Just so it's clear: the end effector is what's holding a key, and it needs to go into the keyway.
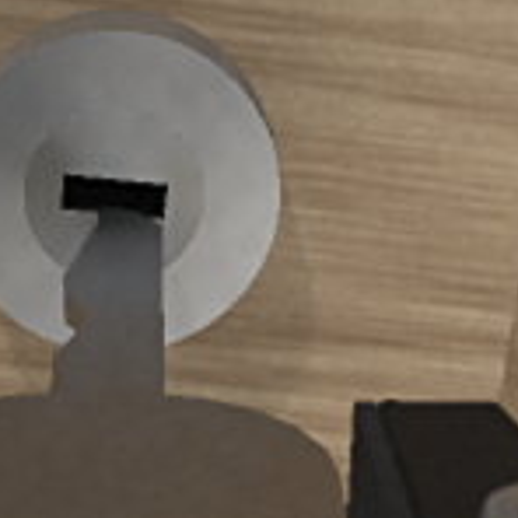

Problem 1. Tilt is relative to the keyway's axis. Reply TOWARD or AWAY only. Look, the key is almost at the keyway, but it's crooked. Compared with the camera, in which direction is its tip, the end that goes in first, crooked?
TOWARD

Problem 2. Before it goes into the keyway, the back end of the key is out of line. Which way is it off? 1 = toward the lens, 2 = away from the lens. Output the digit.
2

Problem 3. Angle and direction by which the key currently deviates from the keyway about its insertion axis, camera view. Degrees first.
6° counterclockwise

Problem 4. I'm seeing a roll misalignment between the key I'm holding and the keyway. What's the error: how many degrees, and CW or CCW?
6° CCW

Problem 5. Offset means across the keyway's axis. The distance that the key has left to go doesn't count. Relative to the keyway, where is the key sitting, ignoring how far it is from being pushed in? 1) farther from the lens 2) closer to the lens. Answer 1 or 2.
1
